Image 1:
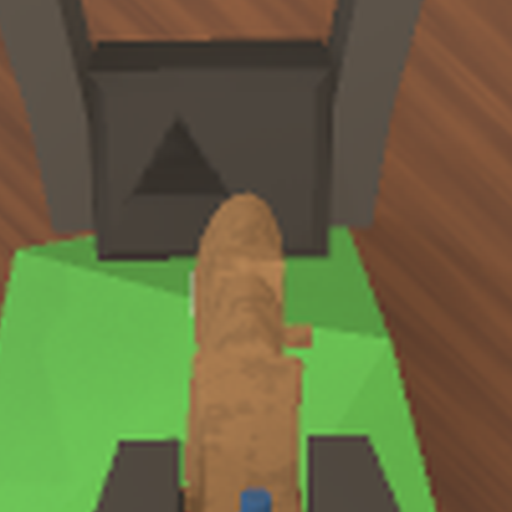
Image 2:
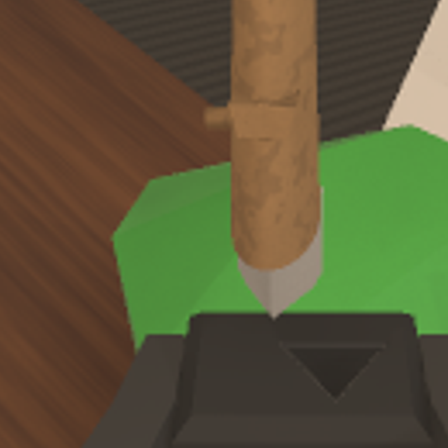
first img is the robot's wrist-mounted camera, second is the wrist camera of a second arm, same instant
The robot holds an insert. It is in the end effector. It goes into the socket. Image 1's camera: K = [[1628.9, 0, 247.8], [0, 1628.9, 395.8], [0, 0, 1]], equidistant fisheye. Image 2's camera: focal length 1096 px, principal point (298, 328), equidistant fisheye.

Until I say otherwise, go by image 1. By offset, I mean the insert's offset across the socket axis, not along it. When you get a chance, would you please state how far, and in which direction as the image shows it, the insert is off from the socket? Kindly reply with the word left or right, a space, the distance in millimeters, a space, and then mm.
right 7 mm

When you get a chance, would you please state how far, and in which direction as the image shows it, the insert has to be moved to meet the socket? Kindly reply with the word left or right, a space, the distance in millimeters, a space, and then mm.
left 7 mm

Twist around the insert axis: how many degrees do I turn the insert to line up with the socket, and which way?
6°, counterclockwise

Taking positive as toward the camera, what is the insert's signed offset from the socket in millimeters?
-9 mm

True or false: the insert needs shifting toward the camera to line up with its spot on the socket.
True
